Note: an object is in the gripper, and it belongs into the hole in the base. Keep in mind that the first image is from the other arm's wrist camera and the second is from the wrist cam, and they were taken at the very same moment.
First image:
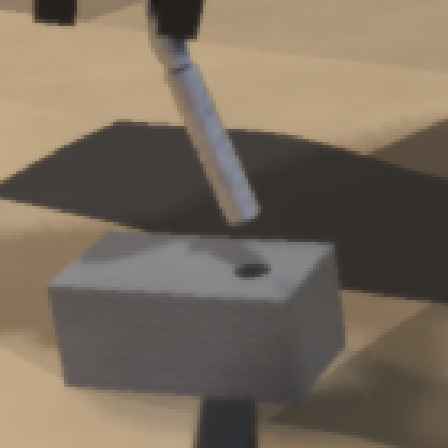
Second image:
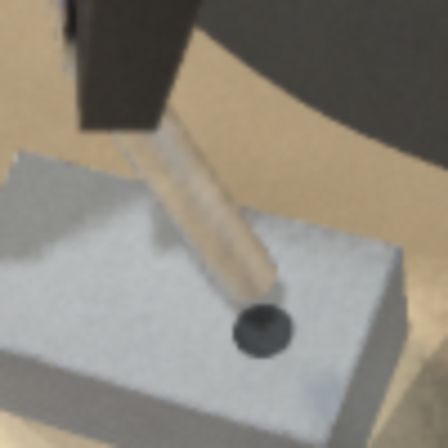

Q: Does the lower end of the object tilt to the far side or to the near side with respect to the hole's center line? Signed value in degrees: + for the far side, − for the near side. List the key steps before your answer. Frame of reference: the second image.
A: Lower end at (251, 280)
30 mm back along its center line: (102, 65)
If it were straight, that would be at (205, 92)
The difference has a component of 64.4 px to the far side
At about 10.29 px/mm, that's 64.4 / 10.29 = 6.3 mm
Its upper end leans asin(6.3 / 30) = 12° that way, so its lower end points to the near side
So: -12
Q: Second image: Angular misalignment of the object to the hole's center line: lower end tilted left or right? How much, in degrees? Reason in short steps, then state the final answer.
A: Lower end at (251, 280)
30 mm back along its center line: (102, 65)
If it were straight, that would be at (205, 92)
The difference has a component of 94.6 px left
At about 12.87 px/mm, that's 94.6 / 12.87 = 7.4 mm
Its upper end leans asin(7.4 / 30) = 14° that way, so its lower end points right
So: right, 14°
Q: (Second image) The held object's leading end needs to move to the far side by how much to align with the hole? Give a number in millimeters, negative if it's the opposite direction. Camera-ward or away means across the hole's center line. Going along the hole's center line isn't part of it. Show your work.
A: The second image: lower end at (251, 280), hole at (263, 330)
The first image: lower end at (245, 219), hole at (252, 271)
Let g be the gap along the axis, d the offset away from the second image's camera, and s the offset to the right in the second image
s ≈ 0.1 mm
In the second image it looks 4.7 mm out along the axis: 0.47 g + 0.88 d = 4.7
In the first image it looks 8.2 mm out along the axis: 0.92 g + 0.39 d + 0.05 s = 8.2
Solving: g = 8.6 mm, d = 0.8 mm
So: -0.8
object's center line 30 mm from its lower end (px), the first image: (168, 42)
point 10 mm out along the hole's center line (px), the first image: (244, 213)
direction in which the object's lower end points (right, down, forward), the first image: [0.37, 0.88, 0.32]
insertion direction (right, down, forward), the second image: [0.24, 0.48, 0.85]
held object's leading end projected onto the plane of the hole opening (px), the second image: (262, 323)
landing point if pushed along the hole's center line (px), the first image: (251, 269)
